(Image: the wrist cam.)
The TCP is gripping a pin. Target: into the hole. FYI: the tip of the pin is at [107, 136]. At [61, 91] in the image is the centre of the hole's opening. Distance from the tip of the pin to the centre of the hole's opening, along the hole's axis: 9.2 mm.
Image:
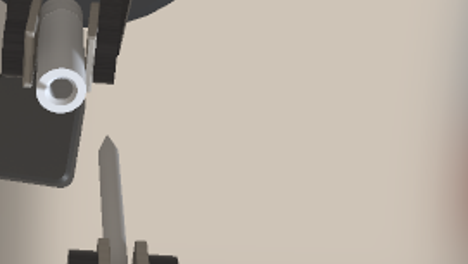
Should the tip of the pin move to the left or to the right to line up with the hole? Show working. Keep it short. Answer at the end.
Leading end at [107, 136], hole at [61, 91]
Gap along the axis ≈ 9.2 mm
Pushed straight in, it lands at [105, 109]
Its miss has a component of 43.3 px to the right
Scale that way ≈ 5.55 px/mm
Offset = 43.3 / 5.55 = 7.8 mm
So: left
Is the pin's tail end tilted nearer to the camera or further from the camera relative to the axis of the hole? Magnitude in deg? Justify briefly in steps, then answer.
Leading end at [107, 136]
30 mm back along its center line: [114, 244]
If it were straight, that would be at [115, 242]
The difference has a component of 2.8 px further from the camera
At about 5.19 px/mm, that's 2.8 / 5.19 = 0.5 mm
Its tail end leans asin(0.5 / 30) = 1° that way, so its leading end points nearer to the camera
So: further, 1°
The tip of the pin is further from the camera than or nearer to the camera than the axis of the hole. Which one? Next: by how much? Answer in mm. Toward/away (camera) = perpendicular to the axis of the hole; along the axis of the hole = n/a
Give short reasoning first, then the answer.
Leading end at [107, 136], hole at [61, 91]
Gap along the axis ≈ 9.2 mm
Pushed straight in, it lands at [105, 109]
Its miss has a component of 21.4 px further from the camera
Scale that way ≈ 4.89 px/mm
Offset = 21.4 / 4.89 = 4.4 mm
So: further, 4.4 mm
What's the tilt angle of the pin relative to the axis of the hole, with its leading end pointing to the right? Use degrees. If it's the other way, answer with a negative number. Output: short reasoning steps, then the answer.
Leading end at [107, 136]
30 mm back along its center line: [114, 244]
If it were straight, that would be at [115, 242]
The difference has a component of 0.3 px to the left
At about 6.66 px/mm, that's 0.3 / 6.66 = 0.0 mm
Its tail end leans asin(0.0 / 30) = 0° that way
So: 0
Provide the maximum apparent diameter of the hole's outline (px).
24 px
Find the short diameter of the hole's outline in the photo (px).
21 px
